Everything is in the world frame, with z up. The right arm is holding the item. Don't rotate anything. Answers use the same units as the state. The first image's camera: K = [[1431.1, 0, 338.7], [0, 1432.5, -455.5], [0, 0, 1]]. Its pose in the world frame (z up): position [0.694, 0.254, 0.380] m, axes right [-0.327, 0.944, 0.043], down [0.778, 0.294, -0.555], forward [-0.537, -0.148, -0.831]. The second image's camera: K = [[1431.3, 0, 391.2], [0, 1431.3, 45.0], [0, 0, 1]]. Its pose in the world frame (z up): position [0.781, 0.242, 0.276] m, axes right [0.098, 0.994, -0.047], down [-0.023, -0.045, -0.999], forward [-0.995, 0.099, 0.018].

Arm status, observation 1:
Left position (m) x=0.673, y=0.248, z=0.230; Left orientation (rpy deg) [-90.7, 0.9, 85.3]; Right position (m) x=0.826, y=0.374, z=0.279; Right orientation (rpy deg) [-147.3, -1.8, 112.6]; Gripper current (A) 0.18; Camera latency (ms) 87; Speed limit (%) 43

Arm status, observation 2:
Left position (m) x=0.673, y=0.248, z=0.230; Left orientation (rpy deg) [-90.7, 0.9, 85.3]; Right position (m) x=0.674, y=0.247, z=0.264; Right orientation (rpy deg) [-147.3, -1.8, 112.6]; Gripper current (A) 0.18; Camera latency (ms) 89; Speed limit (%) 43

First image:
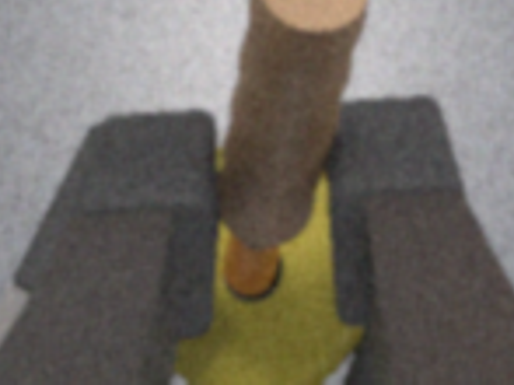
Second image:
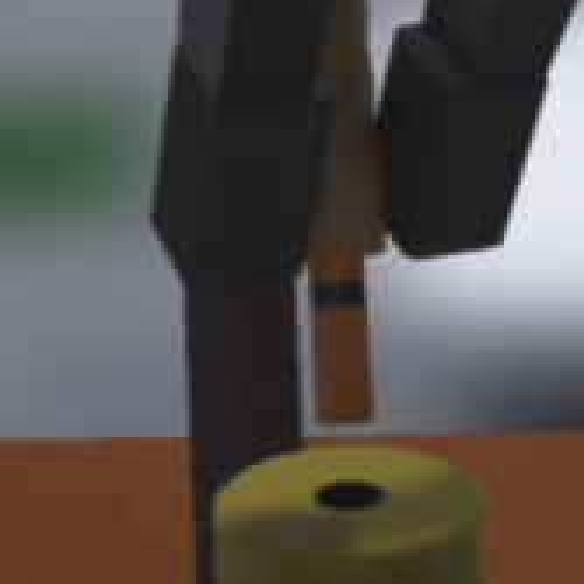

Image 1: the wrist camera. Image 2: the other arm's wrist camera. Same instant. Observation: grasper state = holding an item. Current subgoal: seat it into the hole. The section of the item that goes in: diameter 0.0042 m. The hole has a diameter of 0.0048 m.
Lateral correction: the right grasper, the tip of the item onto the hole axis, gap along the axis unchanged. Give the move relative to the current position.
x=0.000, y=0.000, z=0.000

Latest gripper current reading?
0.18 A

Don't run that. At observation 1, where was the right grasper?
x=0.826, y=0.374, z=0.279
